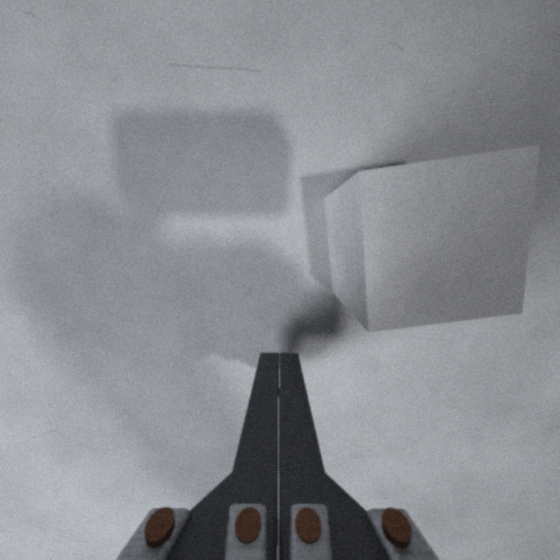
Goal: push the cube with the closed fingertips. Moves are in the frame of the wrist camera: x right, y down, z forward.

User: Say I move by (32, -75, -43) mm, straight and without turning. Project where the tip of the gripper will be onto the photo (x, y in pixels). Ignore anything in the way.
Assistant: (406, 143)

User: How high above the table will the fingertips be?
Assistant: 38 mm

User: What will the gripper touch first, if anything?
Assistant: The cube

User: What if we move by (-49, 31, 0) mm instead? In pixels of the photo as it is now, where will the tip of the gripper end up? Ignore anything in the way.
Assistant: (170, 439)
